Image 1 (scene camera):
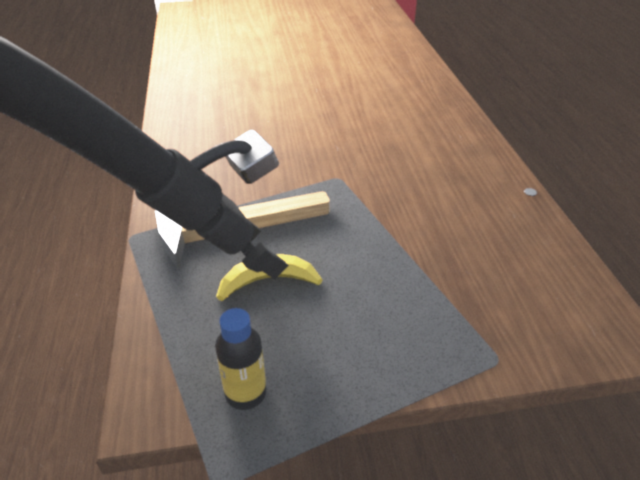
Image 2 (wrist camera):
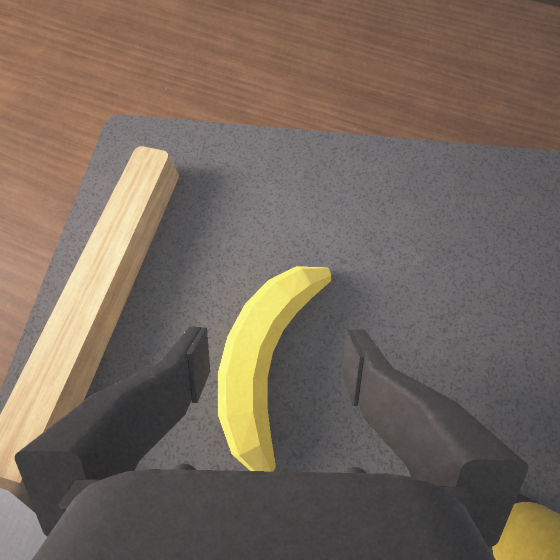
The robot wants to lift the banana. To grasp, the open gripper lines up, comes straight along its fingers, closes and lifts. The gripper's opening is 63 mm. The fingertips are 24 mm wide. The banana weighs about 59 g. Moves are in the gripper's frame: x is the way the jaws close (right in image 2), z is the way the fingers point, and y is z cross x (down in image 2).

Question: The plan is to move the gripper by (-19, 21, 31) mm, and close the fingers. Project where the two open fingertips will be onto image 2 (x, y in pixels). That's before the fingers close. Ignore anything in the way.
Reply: (192, 350) and (297, 352)

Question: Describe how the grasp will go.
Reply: It's held firmly, and lifts cleanly.
